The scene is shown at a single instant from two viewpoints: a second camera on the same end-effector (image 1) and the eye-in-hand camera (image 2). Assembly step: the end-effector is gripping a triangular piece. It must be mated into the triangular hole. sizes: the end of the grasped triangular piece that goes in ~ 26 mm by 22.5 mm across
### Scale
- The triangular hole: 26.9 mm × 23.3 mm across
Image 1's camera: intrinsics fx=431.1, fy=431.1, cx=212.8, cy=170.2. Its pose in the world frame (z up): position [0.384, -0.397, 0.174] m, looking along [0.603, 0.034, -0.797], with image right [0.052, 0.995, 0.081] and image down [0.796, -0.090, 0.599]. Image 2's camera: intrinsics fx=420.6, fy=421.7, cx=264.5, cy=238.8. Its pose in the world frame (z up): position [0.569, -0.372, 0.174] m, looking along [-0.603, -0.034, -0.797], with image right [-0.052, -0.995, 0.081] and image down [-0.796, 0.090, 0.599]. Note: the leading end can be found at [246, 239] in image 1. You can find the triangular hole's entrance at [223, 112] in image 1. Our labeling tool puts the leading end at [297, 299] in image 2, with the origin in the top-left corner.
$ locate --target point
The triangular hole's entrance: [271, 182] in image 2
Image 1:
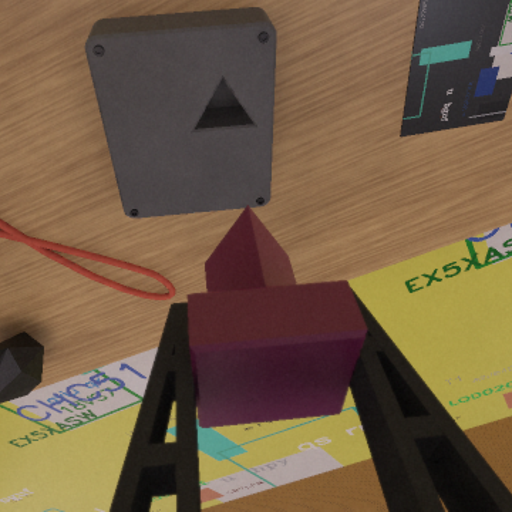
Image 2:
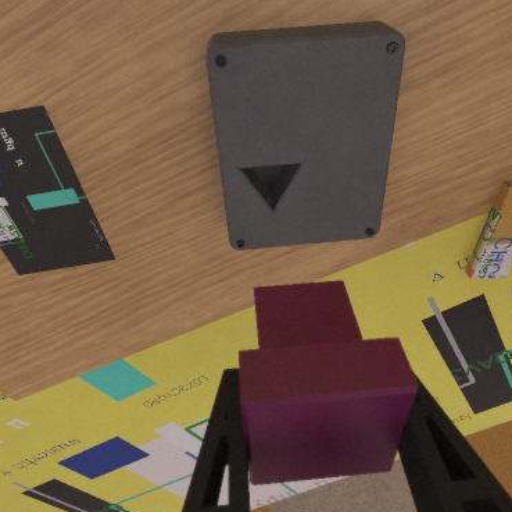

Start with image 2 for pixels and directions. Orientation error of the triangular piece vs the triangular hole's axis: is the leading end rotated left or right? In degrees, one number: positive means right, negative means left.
0.0
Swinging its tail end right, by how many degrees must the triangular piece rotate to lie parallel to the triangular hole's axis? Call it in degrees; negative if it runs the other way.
0.0
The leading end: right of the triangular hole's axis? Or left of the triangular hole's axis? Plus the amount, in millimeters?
Right, 1.0 mm
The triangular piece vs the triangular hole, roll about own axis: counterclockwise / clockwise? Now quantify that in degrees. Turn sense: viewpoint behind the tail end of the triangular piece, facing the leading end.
Clockwise, 1.1°
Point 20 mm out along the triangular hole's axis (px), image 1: [229, 137]
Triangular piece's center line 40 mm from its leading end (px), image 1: [272, 369]
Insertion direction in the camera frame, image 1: [-0.08, -0.60, 0.80]
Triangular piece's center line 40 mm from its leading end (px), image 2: [322, 426]
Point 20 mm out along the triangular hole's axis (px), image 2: [276, 206]
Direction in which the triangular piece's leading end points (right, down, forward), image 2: [-0.08, -0.60, 0.80]
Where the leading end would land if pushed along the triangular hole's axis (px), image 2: [273, 179]
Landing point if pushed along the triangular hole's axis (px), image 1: [222, 115]
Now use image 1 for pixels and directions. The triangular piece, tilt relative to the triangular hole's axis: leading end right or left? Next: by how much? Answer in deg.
0.0°
